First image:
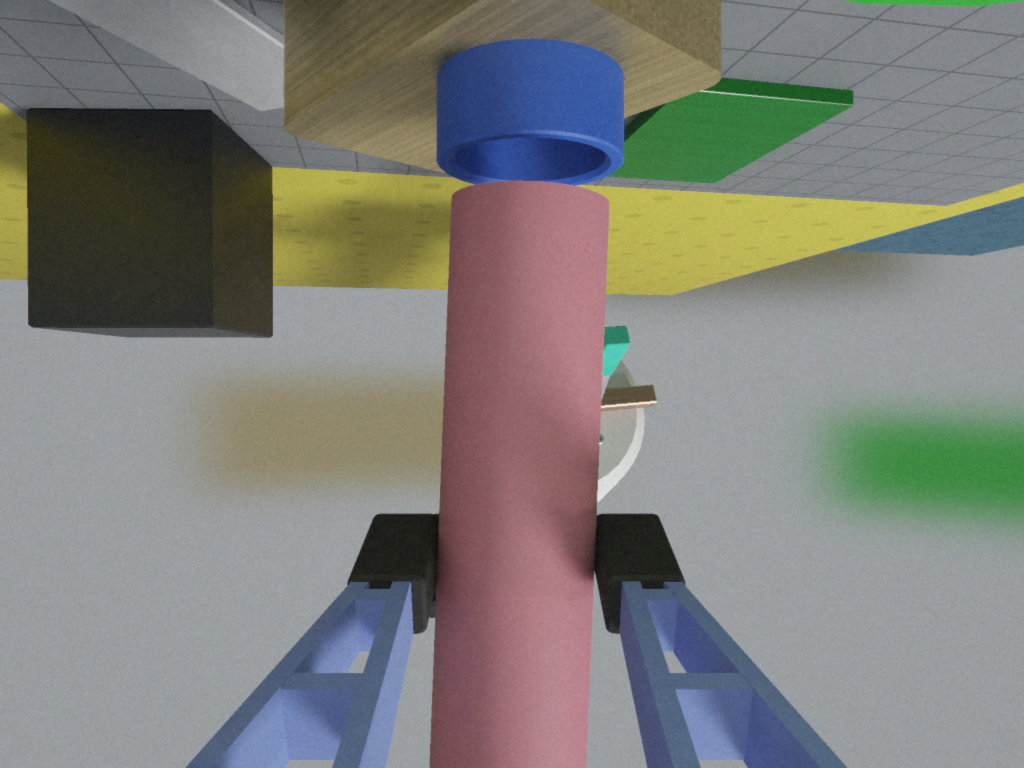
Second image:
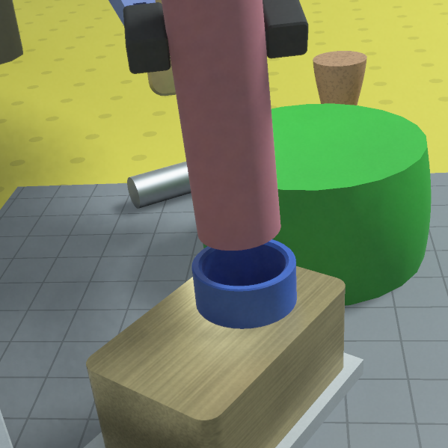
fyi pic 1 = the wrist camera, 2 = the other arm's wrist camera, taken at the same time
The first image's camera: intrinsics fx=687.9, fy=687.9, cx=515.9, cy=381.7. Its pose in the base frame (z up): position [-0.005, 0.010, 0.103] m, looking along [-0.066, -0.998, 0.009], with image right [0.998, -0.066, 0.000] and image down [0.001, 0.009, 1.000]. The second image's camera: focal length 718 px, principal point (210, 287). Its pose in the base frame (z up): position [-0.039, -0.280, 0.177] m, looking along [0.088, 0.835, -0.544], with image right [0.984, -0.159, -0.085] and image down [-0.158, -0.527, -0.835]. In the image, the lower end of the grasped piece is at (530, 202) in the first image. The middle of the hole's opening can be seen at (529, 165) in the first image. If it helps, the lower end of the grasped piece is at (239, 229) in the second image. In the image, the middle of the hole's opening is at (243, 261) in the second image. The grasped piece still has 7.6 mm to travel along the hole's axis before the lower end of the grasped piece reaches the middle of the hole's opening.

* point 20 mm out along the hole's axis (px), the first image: (529, 287)
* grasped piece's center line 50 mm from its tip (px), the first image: (517, 524)
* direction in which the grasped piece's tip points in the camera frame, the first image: [0.04, -1.00, -0.01]
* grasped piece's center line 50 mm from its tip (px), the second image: (218, 57)
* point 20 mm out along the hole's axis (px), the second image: (239, 199)
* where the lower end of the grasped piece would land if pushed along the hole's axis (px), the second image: (240, 251)
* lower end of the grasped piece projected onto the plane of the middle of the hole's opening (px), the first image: (530, 153)
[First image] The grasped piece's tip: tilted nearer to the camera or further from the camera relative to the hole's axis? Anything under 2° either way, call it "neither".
neither
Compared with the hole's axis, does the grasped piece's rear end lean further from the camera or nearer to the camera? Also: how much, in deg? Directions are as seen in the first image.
further, 0.2°
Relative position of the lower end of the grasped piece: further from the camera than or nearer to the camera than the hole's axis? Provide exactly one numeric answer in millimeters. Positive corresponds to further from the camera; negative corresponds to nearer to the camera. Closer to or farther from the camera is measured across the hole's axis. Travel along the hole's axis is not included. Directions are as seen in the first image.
-5.9
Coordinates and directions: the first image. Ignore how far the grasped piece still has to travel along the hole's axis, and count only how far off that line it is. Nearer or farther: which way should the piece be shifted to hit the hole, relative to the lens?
Farther
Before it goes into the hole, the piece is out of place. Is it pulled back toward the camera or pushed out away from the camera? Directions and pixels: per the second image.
Pushed out
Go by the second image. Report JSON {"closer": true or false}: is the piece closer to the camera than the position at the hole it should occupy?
{"closer": false}
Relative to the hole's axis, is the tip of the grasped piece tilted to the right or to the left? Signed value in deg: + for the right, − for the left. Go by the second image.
+2.3
